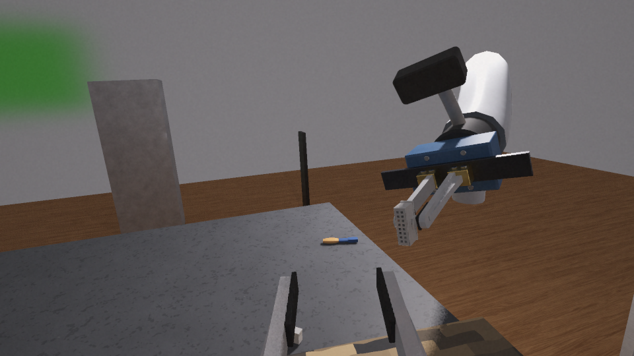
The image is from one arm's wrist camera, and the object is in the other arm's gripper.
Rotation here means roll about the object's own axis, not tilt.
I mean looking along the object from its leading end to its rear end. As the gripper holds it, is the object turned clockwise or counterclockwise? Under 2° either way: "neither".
Clockwise
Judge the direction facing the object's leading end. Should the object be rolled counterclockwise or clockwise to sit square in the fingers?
Counterclockwise
